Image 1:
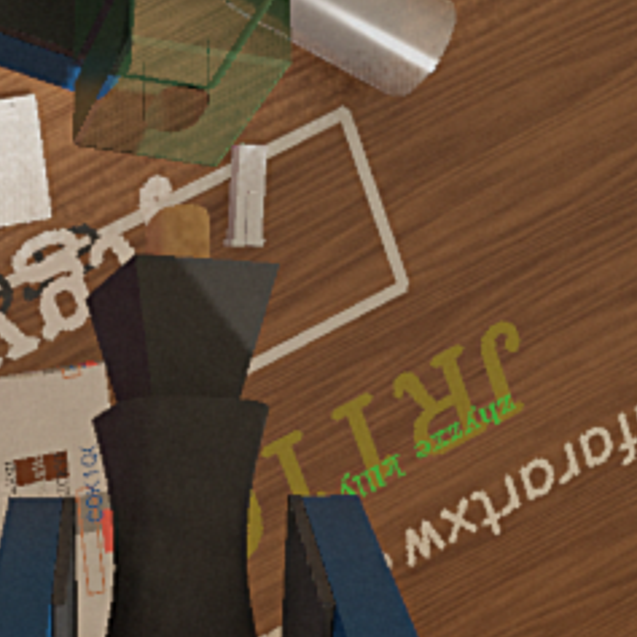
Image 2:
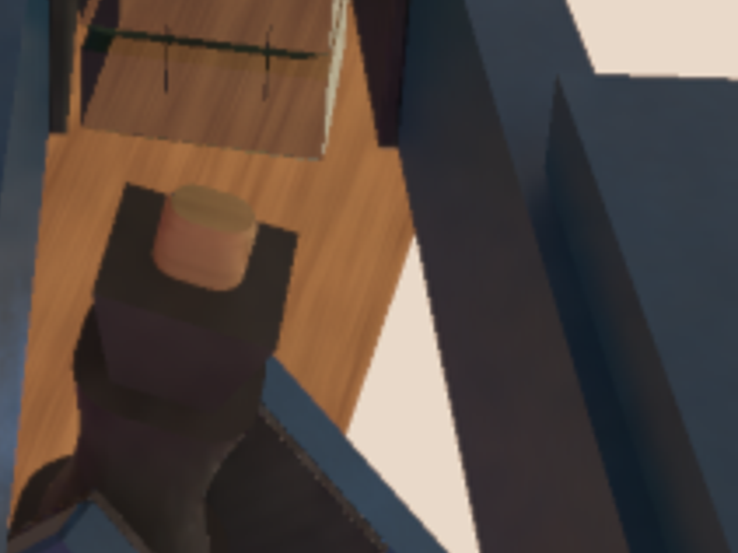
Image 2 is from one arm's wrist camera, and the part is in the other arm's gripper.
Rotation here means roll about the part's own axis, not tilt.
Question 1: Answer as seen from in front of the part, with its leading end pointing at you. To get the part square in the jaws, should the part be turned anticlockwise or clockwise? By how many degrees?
clockwise, 18 degrees
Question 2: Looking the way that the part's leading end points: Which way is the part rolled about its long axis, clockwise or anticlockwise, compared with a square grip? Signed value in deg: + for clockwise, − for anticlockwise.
18
